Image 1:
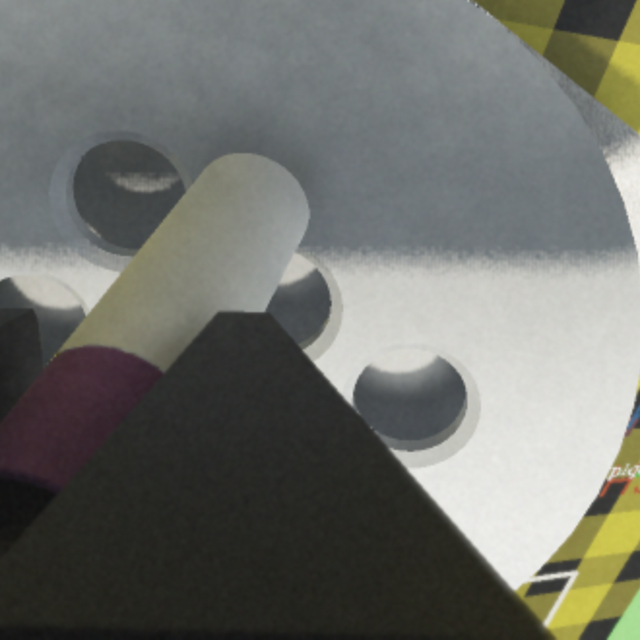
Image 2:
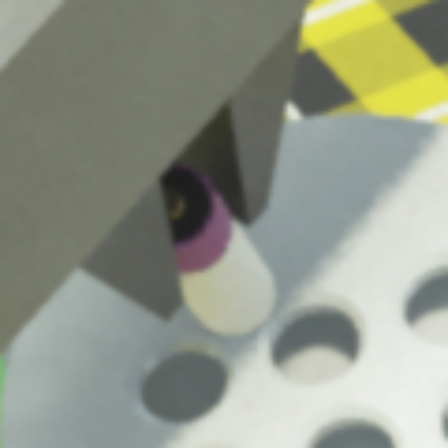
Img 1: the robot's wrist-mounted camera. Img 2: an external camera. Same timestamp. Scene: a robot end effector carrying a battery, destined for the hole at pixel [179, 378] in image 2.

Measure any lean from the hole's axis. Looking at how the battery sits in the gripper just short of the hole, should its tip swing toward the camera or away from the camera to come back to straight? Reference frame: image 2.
Its tip should swing 16° toward the camera.
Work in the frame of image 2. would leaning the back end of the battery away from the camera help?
yes
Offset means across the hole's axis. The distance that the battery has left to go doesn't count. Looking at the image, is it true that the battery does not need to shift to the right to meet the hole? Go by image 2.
Yes
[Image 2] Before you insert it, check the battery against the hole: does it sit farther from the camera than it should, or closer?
Farther
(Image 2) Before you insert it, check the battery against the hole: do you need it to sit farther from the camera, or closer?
Closer
